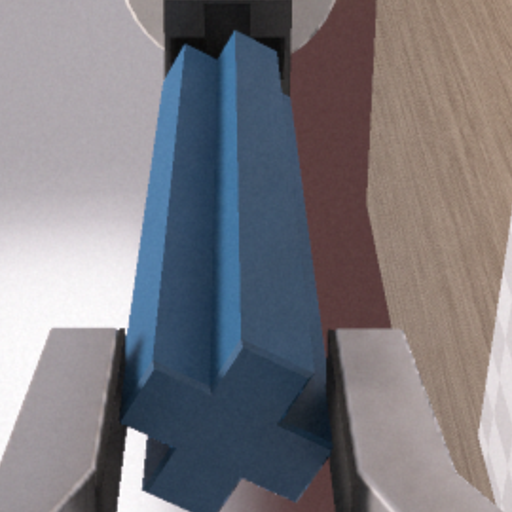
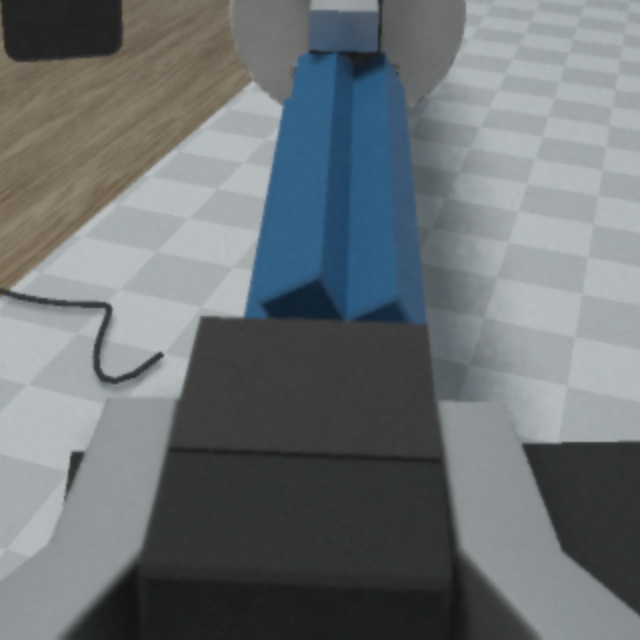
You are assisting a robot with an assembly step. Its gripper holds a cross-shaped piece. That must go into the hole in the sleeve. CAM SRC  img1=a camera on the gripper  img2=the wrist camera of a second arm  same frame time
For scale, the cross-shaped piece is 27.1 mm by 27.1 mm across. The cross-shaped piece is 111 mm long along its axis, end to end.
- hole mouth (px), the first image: (227, 58)
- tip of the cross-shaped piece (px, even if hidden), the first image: (226, 88)
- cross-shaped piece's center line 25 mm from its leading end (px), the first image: (226, 138)
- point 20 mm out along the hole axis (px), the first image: (227, 92)
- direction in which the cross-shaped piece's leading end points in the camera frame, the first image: [0.01, -0.31, 0.95]
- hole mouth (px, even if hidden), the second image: (312, 413)
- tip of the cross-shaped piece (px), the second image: (331, 359)
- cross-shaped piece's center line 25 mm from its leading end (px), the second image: (335, 274)
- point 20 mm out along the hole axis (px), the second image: (318, 333)
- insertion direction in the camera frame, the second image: [-0.05, 0.33, -0.94]
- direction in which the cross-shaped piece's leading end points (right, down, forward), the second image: [-0.05, 0.33, -0.94]
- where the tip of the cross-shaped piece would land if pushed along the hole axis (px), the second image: (328, 413)
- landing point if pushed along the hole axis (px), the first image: (226, 67)

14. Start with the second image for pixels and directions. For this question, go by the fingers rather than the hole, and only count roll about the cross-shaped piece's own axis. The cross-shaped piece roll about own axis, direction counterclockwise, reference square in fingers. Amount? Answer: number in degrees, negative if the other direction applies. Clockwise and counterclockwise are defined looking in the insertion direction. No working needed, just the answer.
-28.7

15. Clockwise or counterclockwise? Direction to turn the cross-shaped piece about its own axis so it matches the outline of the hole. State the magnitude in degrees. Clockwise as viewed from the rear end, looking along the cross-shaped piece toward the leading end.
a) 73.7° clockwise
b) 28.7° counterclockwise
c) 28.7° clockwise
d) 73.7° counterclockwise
b

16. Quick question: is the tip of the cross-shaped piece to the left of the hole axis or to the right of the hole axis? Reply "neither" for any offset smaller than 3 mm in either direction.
neither

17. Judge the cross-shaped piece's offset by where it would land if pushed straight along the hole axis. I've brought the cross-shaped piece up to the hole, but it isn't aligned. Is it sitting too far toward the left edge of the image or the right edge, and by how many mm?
The right edge, 2.2 mm

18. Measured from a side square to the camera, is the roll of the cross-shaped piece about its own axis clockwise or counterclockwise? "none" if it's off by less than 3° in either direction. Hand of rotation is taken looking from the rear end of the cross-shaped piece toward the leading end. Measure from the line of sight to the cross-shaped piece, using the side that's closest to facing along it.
clockwise

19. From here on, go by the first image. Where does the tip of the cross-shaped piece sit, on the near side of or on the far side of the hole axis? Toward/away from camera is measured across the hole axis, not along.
far side
